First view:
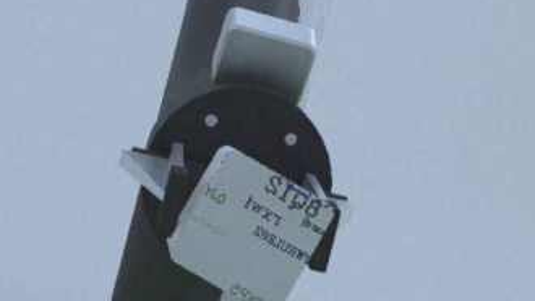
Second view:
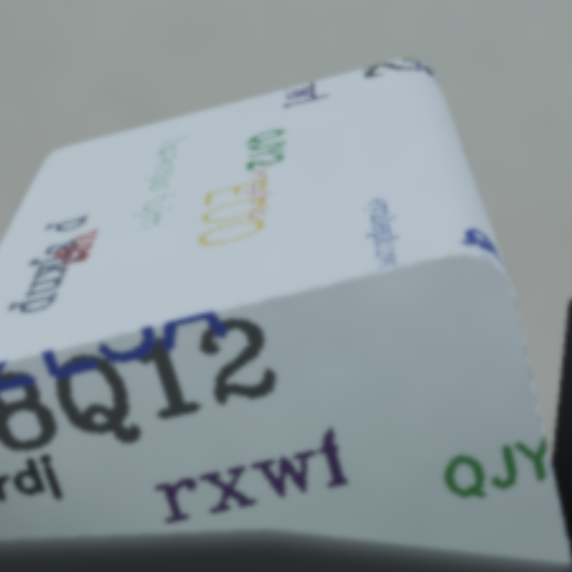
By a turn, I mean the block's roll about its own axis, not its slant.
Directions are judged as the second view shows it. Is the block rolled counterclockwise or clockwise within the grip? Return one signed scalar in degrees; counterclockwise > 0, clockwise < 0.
17

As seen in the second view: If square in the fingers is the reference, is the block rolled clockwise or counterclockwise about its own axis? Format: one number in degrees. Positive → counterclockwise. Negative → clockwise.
17

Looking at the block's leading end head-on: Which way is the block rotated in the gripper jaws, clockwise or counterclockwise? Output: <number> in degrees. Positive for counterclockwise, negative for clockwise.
-17
